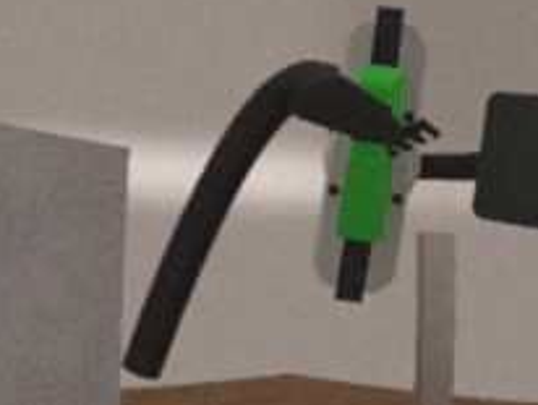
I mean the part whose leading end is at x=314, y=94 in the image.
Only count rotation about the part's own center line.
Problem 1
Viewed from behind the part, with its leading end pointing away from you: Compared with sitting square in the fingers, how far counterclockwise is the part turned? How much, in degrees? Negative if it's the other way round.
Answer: -31

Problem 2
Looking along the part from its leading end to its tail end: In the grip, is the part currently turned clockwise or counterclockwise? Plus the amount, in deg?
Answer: counterclockwise, 31 degrees
